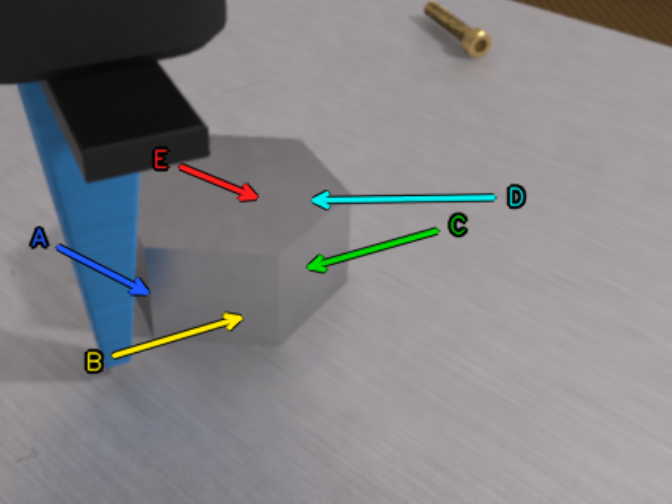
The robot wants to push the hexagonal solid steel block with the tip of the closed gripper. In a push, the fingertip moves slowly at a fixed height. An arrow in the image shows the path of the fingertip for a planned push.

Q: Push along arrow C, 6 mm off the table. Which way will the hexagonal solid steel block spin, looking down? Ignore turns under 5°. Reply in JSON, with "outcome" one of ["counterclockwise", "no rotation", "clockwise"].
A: {"outcome": "clockwise"}

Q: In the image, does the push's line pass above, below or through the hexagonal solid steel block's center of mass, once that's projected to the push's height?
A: Below it

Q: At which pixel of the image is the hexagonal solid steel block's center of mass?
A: (232, 232)

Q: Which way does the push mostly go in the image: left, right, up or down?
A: left
